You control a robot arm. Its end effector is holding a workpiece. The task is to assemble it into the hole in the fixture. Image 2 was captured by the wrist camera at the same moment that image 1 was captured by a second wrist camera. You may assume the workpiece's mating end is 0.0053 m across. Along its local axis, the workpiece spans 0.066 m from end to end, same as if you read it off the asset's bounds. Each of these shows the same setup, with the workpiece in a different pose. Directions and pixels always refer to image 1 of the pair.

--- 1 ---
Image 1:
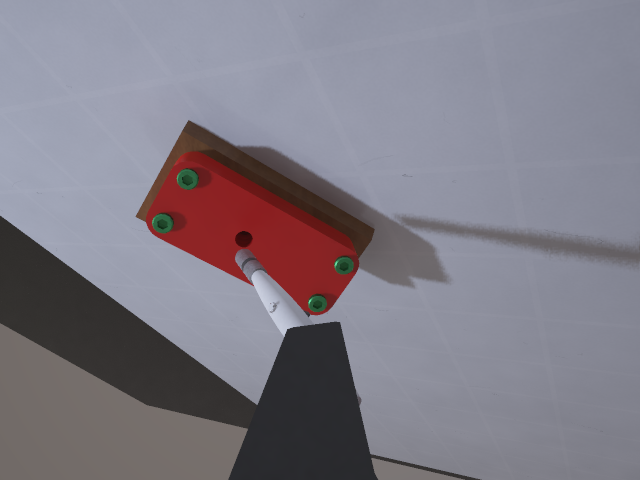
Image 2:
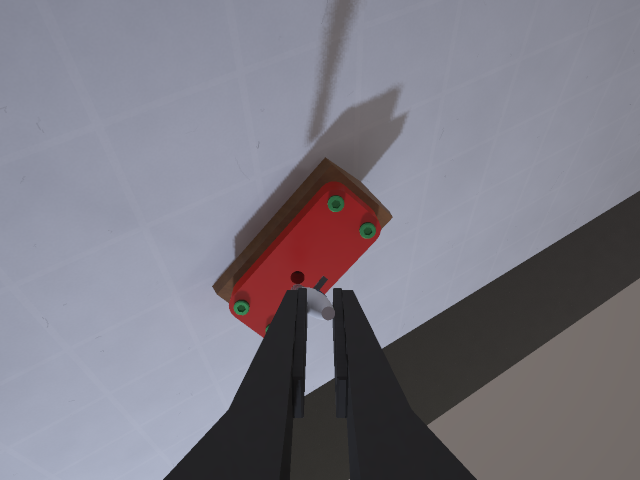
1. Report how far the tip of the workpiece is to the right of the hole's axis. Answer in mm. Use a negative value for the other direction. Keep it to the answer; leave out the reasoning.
0
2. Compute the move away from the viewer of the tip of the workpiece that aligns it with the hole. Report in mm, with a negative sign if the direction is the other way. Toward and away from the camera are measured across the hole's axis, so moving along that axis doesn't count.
0
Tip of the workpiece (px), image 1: (242,255)
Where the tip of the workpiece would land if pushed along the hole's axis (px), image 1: (243,239)

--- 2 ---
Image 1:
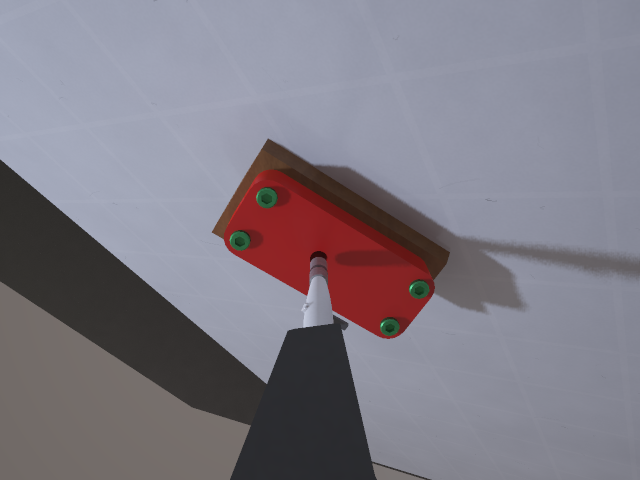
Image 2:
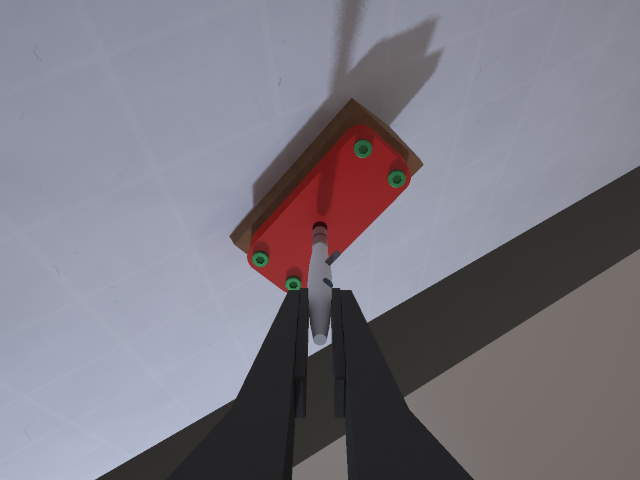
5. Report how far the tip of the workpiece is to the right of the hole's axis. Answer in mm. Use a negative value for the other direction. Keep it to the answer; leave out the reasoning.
0
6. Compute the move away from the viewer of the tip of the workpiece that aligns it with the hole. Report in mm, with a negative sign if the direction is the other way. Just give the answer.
0
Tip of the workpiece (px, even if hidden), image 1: (318,263)
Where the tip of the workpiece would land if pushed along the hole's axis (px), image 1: (318,259)
